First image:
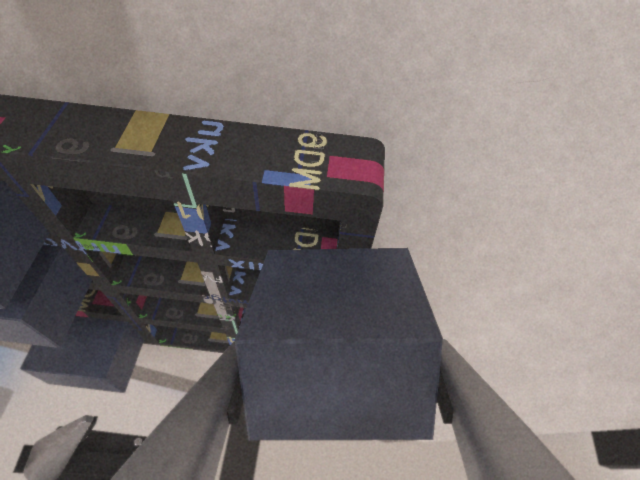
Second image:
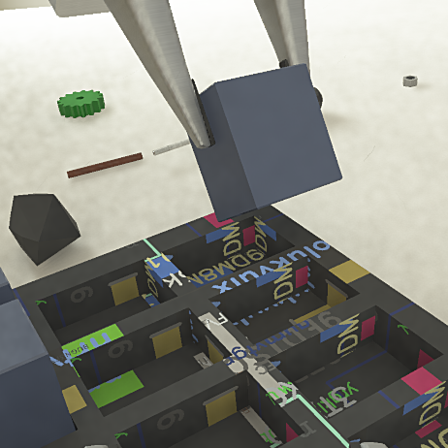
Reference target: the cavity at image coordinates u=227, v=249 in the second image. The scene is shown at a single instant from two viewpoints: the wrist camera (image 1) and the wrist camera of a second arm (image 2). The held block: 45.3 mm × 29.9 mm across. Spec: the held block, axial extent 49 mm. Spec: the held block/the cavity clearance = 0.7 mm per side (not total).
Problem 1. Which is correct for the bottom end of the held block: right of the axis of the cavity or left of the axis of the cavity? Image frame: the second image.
Right

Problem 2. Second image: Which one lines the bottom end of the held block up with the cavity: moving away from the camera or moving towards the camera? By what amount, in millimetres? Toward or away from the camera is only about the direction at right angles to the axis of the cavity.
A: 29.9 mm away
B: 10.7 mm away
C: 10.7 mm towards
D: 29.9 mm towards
C

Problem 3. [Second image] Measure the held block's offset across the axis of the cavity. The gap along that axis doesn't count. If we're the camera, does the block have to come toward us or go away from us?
toward us

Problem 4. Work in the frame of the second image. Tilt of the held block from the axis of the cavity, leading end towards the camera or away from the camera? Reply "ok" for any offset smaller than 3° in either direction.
Towards

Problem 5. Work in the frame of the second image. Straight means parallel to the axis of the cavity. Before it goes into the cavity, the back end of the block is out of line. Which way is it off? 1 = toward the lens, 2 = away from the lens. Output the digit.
2

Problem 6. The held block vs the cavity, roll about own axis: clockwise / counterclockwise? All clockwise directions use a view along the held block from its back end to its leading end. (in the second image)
Counterclockwise

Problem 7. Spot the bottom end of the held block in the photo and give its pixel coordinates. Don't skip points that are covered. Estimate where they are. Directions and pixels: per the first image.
x=338, y=288

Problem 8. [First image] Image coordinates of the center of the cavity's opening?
x=272, y=239

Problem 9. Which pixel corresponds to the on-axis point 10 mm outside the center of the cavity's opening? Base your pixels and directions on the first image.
x=267, y=263

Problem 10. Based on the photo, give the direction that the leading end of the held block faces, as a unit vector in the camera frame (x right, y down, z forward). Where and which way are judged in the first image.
[0.02, -0.38, 0.92]

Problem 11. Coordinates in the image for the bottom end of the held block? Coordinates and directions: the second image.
x=280, y=201

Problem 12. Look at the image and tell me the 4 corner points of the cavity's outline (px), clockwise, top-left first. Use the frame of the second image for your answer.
x=161, y=252, x=253, y=215, x=295, y=246, x=197, y=288

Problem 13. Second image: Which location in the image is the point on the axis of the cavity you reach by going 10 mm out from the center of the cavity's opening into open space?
x=225, y=228

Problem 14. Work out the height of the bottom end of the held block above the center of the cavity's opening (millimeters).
14.8 mm

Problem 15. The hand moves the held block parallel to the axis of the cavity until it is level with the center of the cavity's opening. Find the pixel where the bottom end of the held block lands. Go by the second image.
x=281, y=231

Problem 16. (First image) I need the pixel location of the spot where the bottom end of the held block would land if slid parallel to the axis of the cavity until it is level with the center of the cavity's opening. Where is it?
x=342, y=251
